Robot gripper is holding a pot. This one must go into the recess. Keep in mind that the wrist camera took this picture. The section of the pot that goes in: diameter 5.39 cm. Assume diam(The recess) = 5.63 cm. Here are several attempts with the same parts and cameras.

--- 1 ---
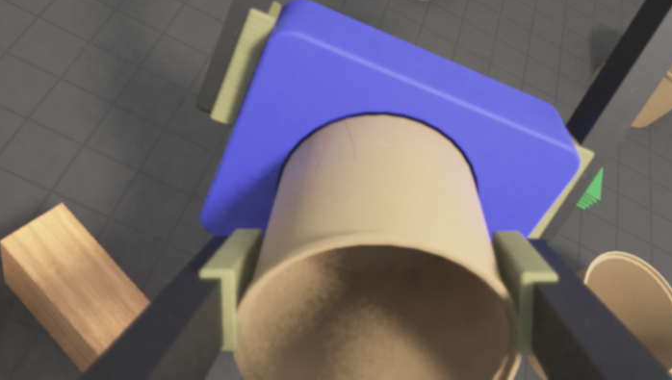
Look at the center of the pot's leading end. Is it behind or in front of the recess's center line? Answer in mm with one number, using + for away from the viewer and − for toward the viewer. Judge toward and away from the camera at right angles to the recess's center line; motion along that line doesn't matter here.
0.0

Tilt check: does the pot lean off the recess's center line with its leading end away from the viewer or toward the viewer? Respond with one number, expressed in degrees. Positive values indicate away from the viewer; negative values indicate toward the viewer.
0

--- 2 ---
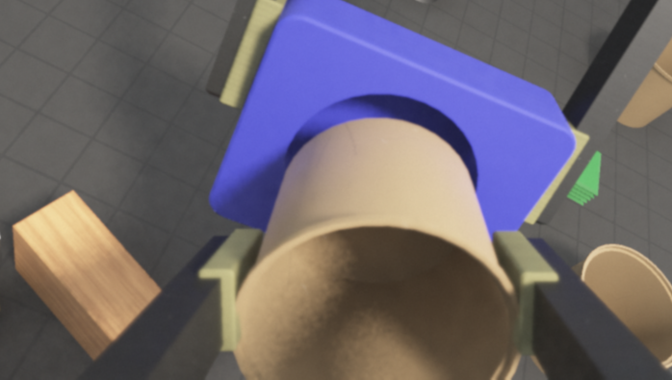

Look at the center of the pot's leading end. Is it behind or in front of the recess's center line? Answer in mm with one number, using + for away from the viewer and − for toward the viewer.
2.8

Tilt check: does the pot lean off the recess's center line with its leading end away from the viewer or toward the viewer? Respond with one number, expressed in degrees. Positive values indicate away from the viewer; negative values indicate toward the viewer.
4

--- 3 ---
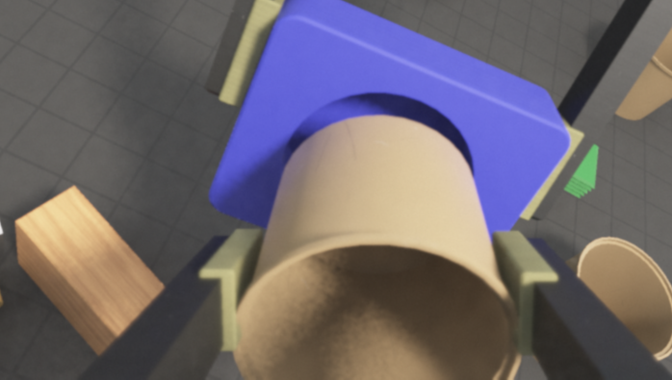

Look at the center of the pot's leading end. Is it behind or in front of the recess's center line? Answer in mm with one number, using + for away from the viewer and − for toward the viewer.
0.0

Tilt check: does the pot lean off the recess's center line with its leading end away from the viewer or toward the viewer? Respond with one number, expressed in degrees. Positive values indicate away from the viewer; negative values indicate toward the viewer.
0

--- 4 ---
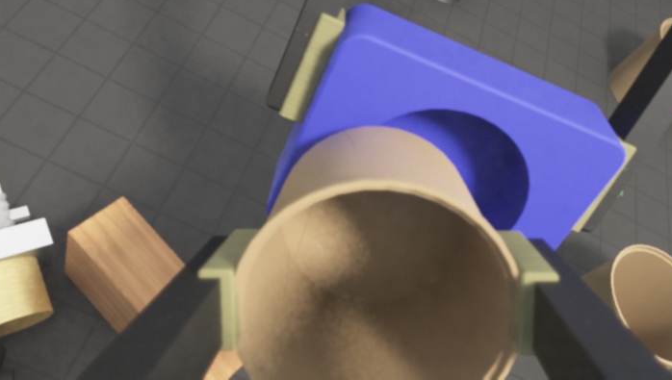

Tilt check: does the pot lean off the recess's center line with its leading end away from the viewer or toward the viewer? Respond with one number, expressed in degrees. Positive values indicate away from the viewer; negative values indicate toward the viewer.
15
